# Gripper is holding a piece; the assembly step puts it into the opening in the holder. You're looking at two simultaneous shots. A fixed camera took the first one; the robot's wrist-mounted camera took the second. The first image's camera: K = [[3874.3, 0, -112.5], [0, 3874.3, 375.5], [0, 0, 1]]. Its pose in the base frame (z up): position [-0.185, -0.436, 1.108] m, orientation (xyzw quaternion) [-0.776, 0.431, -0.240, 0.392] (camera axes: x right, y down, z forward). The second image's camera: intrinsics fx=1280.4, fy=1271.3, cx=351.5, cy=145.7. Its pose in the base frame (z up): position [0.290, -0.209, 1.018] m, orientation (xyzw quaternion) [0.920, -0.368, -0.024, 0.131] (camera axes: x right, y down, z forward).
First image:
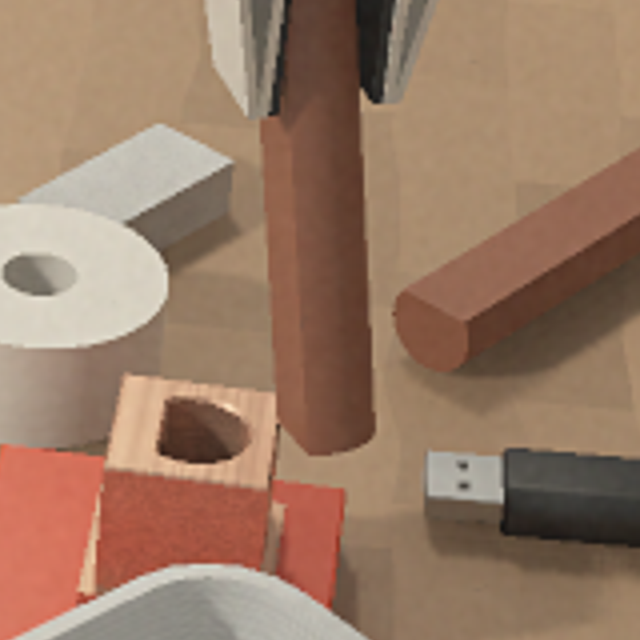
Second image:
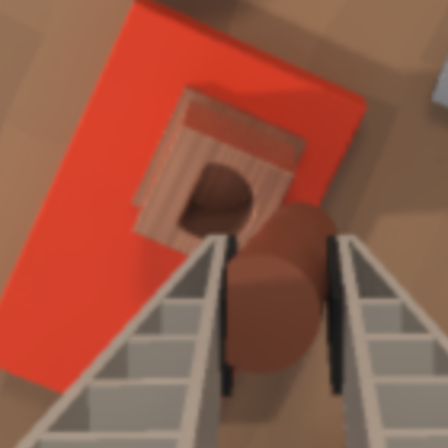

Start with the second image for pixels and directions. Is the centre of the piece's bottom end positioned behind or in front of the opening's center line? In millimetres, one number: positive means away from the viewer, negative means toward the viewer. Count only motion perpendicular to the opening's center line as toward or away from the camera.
6
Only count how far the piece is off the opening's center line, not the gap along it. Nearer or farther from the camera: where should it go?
nearer
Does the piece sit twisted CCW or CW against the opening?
It sits twisted 25° CCW.
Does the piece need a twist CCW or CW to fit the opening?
It needs a 25° twist CW.
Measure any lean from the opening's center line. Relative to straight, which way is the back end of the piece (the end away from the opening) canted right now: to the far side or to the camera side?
Camera side
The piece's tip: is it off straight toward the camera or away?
Away, by 13°.
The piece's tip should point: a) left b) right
a
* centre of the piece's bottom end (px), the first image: [321, 432]
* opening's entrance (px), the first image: [195, 429]
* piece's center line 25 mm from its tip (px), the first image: [312, 271]
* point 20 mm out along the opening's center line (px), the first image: [206, 314]
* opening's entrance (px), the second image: [213, 204]
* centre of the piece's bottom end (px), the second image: [299, 241]
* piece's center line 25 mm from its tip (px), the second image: [290, 258]
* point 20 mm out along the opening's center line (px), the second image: [207, 238]
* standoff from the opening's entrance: 2 mm
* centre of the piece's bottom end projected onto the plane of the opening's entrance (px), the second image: [299, 238]
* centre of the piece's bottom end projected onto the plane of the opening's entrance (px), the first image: [320, 443]
